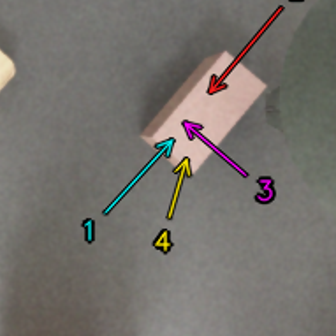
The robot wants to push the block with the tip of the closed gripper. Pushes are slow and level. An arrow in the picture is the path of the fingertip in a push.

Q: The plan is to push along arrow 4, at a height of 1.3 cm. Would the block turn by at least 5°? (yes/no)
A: no

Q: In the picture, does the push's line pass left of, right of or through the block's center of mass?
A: Through it

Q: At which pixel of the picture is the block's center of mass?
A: [199, 112]

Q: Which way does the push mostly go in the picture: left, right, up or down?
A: up
